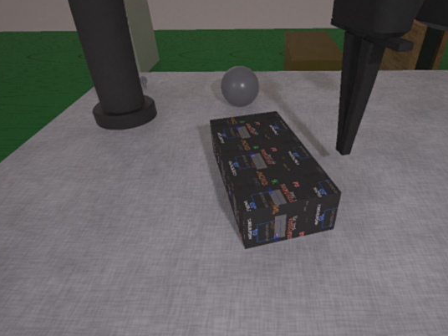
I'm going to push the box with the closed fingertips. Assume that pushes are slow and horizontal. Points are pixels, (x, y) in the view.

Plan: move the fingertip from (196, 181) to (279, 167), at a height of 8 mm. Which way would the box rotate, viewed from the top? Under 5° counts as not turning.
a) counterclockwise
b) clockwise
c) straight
b
